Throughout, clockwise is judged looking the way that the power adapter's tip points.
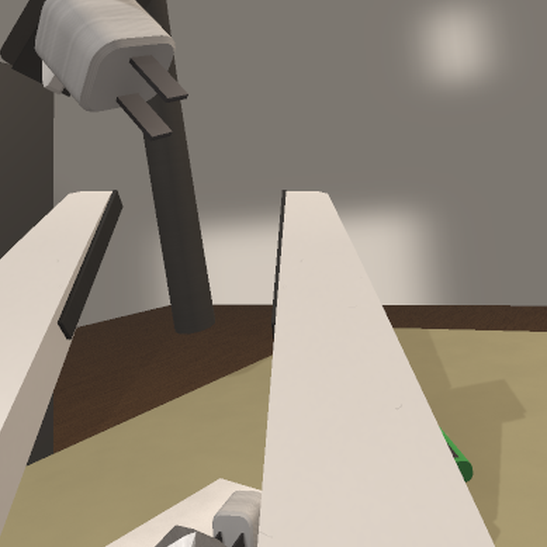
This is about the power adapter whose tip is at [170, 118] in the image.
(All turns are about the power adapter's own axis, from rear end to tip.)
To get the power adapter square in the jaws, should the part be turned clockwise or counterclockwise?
Counterclockwise
